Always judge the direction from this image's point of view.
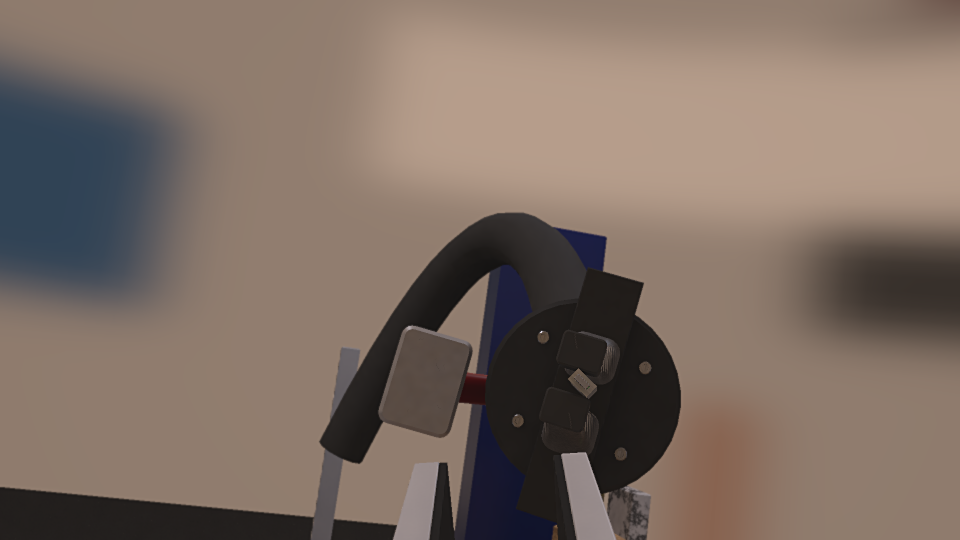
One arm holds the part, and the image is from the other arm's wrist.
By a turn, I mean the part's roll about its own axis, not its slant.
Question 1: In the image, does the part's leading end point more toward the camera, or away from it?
Toward

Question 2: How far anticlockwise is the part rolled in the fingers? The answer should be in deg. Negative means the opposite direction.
-28
